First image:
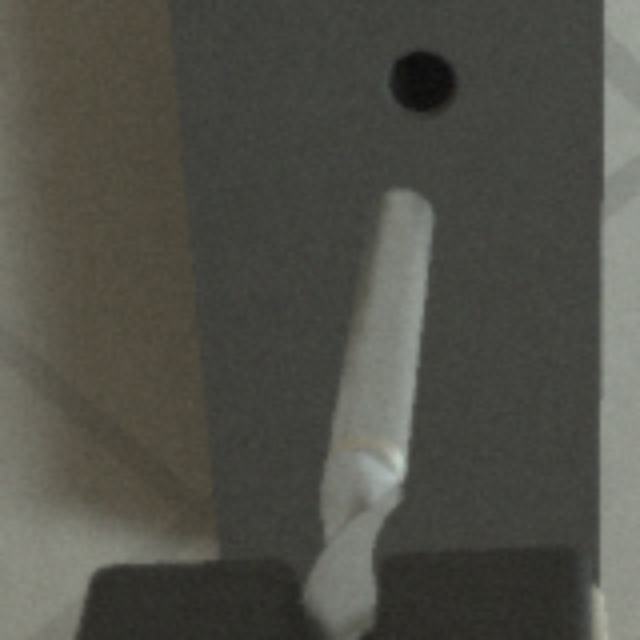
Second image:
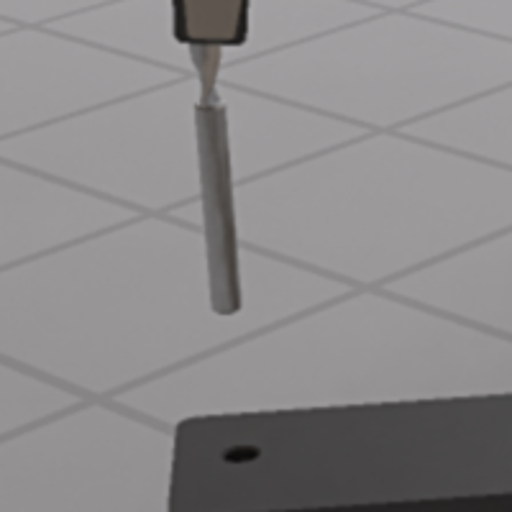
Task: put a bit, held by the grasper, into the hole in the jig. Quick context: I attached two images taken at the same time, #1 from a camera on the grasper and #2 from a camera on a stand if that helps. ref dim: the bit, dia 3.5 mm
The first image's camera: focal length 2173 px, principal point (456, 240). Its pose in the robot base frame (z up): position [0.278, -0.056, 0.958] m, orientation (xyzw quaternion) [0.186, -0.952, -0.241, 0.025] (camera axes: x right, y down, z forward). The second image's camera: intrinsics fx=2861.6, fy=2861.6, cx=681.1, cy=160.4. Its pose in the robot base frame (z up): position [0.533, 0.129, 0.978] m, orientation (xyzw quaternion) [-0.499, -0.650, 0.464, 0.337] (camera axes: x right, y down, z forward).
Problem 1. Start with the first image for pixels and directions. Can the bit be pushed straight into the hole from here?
Yes. It's lined up and straight, so slide it straight in.
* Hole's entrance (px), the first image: (420, 84)
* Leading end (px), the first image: (401, 215)
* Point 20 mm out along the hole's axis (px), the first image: (398, 237)
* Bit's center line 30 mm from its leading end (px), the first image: (354, 547)
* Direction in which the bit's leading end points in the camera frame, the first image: [0.04, -0.47, 0.88]
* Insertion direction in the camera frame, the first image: [0.04, -0.47, 0.88]
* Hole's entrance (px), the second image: (240, 453)
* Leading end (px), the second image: (227, 310)
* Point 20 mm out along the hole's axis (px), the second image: (226, 291)
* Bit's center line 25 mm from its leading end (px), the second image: (209, 97)
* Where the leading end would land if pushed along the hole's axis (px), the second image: (239, 453)
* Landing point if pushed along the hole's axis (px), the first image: (420, 82)
